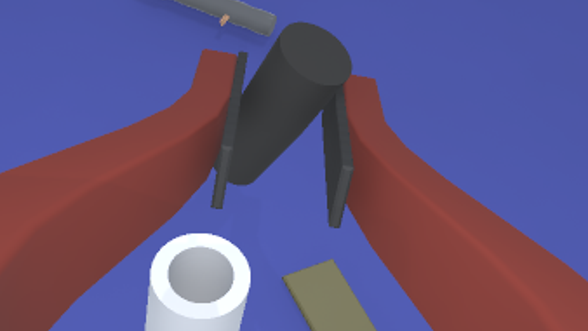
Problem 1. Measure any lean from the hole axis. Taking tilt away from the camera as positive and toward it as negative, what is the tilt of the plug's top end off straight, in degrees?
-2°

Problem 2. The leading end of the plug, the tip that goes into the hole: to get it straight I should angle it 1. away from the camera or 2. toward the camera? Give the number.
2

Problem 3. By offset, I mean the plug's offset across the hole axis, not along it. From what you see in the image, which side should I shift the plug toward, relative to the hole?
The left

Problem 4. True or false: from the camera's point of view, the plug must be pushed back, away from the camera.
False

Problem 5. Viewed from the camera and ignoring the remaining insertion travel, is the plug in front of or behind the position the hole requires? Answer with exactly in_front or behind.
behind

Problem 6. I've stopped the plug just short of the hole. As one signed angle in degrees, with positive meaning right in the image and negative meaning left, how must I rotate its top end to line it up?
-17°

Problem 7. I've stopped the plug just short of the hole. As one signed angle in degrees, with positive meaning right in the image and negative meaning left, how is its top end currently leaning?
17°
